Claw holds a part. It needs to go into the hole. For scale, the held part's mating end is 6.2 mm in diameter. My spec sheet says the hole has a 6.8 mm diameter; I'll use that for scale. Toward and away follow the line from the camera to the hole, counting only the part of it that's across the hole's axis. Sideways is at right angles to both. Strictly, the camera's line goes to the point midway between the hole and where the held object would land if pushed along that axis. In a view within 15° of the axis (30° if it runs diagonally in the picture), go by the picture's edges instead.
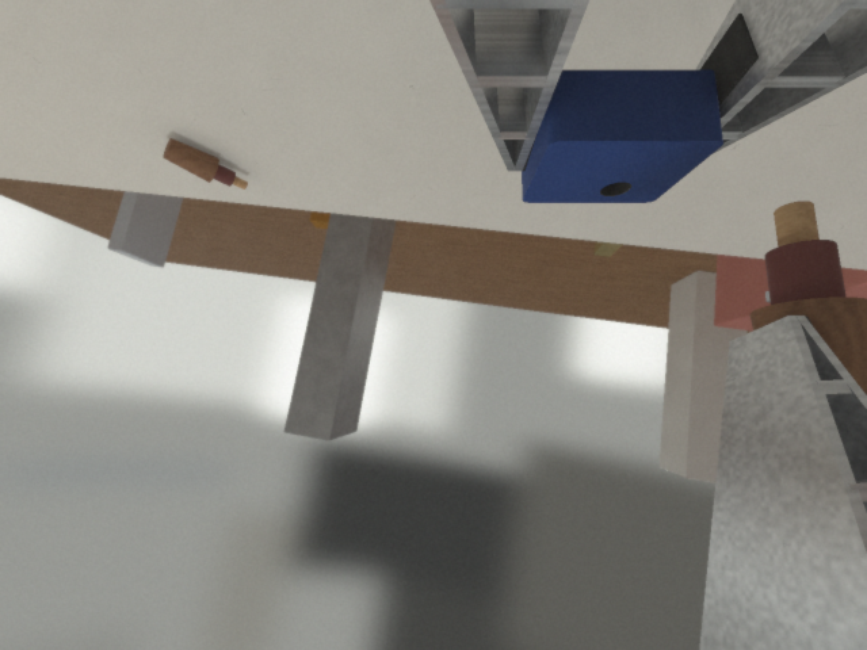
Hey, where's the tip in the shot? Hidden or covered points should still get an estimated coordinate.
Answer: (793, 208)
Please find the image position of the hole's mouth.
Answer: (615, 189)
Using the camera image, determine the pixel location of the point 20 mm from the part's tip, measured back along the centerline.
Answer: (806, 299)
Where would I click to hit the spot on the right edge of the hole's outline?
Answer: (630, 185)
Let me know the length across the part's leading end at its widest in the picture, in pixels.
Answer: 41 px
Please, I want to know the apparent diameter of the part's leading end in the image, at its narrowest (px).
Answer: 12 px
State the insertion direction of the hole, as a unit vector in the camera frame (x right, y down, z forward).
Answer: [0.00, -0.99, 0.15]
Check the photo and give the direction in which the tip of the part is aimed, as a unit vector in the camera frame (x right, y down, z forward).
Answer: [0.06, -0.98, 0.21]
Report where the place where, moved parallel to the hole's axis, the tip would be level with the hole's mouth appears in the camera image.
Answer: (785, 159)
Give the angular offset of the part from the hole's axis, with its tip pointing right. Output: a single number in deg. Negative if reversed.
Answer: 1
